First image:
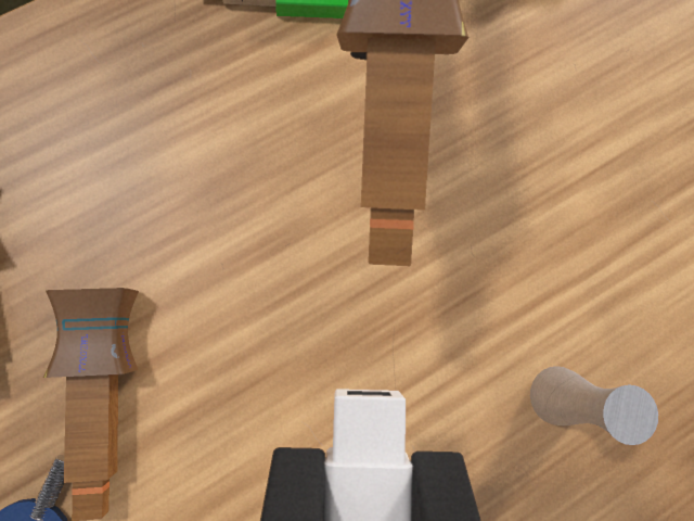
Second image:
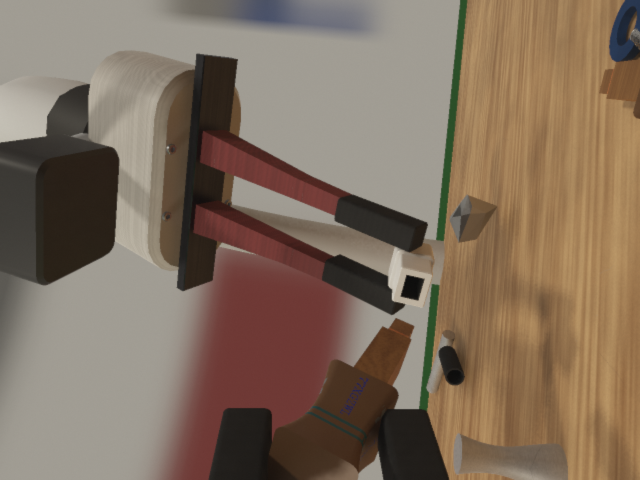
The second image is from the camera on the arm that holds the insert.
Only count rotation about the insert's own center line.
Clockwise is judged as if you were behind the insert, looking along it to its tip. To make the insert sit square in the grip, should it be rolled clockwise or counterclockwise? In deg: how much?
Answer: Counterclockwise, 13 deg

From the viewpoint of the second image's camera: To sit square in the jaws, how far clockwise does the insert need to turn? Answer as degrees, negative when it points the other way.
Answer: -13

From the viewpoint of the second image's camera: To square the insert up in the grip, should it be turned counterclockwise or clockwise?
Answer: Counterclockwise
